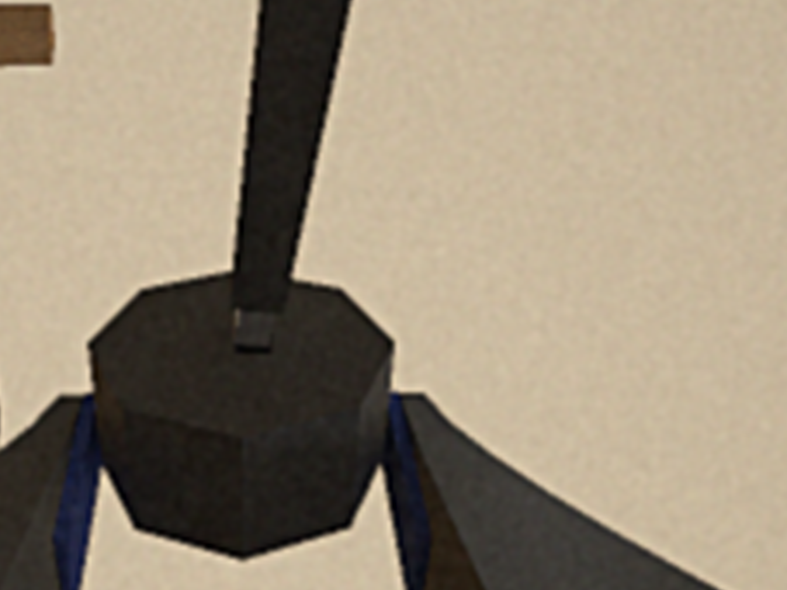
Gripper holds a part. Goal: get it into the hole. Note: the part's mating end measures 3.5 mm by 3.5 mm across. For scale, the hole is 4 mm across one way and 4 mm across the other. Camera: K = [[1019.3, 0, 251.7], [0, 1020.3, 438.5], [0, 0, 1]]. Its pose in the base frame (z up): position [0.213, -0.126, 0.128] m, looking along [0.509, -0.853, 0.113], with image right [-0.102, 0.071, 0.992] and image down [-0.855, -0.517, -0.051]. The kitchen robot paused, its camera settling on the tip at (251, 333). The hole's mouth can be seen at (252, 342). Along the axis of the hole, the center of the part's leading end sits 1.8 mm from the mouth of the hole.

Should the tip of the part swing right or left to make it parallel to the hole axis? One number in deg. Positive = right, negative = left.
6.7
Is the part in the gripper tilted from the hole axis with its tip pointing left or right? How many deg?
Left, 6.7 degrees
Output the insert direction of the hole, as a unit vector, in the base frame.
[-0.36, -0.93, 0.03]
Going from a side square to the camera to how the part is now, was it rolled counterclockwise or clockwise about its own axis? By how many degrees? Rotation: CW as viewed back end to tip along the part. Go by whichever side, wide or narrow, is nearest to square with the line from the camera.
Can't tell exactly from this view: probably between 7.0 degrees clockwise and 37.0 degrees counterclockwise. I'd look again from closer, or from another side.
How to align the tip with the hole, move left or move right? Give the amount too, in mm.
Right, 0.2 mm
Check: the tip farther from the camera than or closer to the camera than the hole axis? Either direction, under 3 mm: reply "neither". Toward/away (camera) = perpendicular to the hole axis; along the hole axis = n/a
neither
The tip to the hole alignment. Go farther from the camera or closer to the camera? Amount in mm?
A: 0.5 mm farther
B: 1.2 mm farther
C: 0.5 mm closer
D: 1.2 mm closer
B
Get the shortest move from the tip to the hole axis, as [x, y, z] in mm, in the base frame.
[1.1, -0.4, 0.3]
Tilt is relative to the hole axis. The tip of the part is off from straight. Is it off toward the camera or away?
away
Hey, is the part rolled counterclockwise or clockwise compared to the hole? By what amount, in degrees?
Hard to tell from this view: probably between 5.0 degrees clockwise and 39.0 degrees counterclockwise. I'd look again from closer, or from another side.
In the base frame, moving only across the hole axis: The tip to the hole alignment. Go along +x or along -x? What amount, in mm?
+x, 1.1 mm
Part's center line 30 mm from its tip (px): (294, 56)
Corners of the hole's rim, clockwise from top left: (233, 332), (271, 332), (272, 353), (233, 353)
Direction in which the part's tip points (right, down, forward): [-0.12, 0.68, 0.73]
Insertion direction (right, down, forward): [0.00, 0.79, 0.62]
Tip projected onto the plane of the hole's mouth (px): (251, 348)
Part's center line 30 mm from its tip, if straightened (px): (251, 31)
